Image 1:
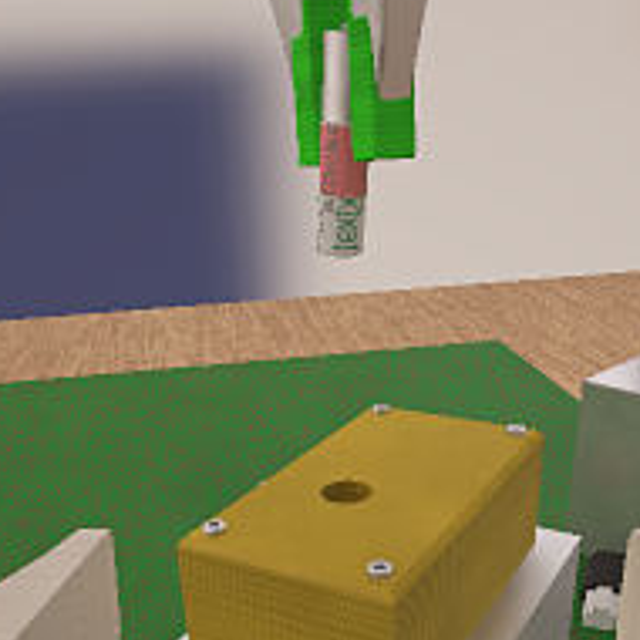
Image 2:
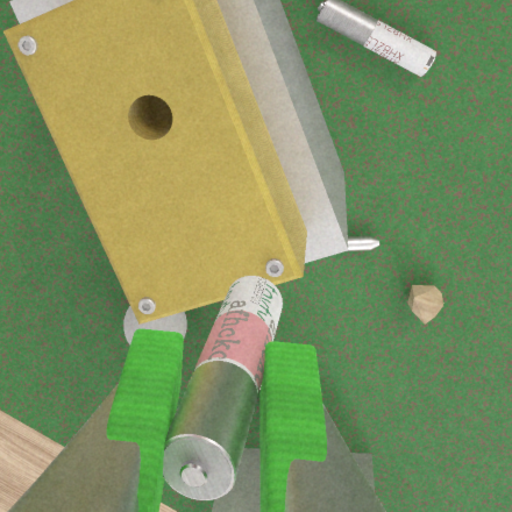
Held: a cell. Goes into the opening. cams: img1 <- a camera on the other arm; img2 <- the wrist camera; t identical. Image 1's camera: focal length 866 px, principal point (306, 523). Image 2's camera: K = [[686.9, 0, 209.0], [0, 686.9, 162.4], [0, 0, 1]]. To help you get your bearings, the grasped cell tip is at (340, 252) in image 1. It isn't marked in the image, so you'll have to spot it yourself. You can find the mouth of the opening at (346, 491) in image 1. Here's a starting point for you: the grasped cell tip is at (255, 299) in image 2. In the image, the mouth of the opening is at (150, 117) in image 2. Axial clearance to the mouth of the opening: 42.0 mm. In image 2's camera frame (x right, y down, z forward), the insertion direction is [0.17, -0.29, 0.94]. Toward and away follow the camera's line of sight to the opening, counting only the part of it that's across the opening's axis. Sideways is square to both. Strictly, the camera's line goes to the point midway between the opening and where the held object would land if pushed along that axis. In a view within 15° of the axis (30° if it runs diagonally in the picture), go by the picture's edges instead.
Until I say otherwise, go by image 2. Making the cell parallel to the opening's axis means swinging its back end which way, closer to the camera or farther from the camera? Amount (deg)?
closer, 4 deg
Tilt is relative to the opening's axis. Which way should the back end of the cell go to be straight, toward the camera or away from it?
Toward the camera, by 4°.
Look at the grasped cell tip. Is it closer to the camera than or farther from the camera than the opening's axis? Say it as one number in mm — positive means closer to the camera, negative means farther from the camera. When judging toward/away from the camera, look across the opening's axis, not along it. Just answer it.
-7.2
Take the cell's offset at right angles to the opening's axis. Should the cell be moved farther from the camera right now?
No
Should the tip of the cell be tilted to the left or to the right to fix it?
The tip should be tilted to the left.
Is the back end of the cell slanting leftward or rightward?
It slants leftward.
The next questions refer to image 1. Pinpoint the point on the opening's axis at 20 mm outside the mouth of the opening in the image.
(344, 401)
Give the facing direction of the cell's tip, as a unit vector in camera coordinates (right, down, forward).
[-0.03, 0.87, 0.49]
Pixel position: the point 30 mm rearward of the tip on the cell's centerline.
(346, 107)
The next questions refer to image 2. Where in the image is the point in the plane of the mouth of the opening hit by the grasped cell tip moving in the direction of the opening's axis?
(273, 218)
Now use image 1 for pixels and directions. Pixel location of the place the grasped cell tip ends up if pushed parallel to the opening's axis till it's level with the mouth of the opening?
(344, 425)
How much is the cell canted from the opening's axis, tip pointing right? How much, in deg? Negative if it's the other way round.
-4
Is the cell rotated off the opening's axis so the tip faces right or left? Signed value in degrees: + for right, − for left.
-4
